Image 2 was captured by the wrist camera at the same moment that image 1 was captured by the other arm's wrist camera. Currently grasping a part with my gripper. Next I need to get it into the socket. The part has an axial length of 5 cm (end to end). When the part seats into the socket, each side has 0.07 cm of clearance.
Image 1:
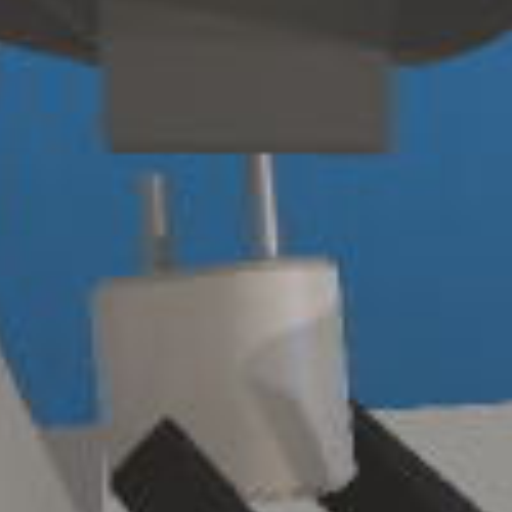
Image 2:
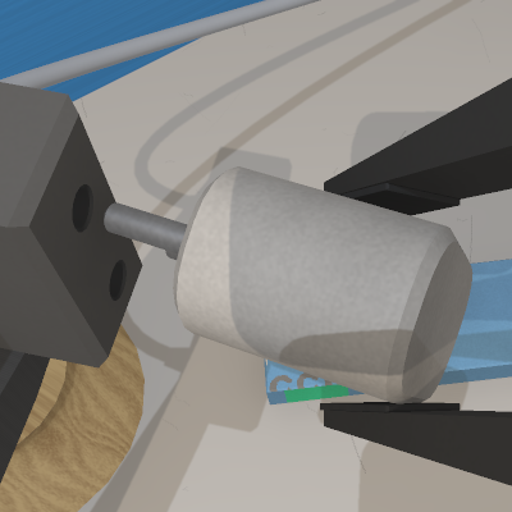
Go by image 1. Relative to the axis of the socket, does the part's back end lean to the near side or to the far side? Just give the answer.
near side

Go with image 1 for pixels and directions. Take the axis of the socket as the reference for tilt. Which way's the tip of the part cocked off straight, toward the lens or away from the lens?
Away

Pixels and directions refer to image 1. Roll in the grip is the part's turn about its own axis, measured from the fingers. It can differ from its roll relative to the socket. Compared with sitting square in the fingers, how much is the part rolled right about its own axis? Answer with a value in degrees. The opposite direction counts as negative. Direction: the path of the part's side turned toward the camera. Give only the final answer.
+3

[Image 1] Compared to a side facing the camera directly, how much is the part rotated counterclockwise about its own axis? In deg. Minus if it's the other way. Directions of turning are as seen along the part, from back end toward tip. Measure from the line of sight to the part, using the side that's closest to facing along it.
+31

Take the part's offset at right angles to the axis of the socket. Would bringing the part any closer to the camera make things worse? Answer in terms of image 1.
No

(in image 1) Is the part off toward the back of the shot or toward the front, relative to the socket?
Toward the back

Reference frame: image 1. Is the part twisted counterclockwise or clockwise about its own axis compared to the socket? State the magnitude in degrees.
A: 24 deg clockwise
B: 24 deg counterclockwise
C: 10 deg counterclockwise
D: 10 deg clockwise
B

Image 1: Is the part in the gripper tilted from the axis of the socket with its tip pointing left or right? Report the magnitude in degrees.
left, 5 deg

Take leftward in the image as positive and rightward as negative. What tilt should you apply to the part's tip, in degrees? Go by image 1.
-5°
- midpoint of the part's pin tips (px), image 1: (202, 163)
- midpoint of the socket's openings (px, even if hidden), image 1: (240, 150)
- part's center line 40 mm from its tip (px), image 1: (225, 429)
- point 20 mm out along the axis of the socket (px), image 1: (239, 288)
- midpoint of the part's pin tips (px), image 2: (142, 231)
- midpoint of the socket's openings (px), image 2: (101, 246)
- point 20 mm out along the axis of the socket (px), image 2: (234, 272)
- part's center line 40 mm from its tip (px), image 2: (378, 306)
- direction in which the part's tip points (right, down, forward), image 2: [-0.92, -0.32, 0.25]
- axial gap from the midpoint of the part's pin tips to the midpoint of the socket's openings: 2.2 mm
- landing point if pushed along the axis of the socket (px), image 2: (129, 228)
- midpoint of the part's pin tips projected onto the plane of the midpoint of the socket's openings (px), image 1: (202, 148)
